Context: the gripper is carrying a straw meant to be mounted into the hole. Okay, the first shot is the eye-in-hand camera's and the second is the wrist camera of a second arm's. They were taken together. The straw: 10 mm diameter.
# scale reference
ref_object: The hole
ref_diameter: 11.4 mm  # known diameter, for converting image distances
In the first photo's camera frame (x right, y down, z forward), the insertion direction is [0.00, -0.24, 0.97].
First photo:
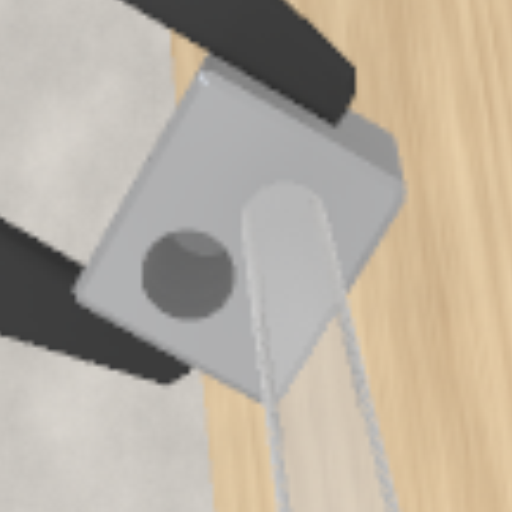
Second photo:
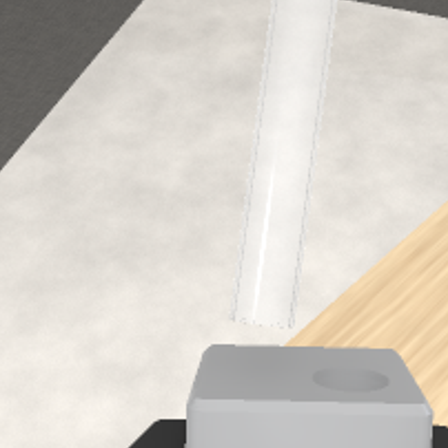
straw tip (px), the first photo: [283, 221]
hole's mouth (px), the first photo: [188, 275]
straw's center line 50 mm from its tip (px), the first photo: [328, 459]
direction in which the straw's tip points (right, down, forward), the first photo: [-0.11, -0.41, 0.91]
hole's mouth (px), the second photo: [350, 378]
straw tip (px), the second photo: [261, 323]
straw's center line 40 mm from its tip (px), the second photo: [295, 66]
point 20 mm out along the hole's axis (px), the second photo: [356, 244]
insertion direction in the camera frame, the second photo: [-0.03, 0.99, 0.15]
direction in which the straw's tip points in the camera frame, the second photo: [-0.13, 0.99, -0.04]
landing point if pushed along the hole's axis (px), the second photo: [260, 364]
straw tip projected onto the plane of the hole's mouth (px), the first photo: [285, 208]
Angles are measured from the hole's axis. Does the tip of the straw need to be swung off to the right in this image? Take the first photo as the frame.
Yes.
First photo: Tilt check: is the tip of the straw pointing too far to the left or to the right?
left
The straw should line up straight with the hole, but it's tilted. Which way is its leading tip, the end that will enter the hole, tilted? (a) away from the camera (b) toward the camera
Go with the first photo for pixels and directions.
b
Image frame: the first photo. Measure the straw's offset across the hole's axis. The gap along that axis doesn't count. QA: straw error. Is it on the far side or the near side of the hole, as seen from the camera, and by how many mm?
Near side, 10.9 mm
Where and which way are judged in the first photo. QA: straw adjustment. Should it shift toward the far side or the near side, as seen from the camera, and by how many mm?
Far side, 10.9 mm
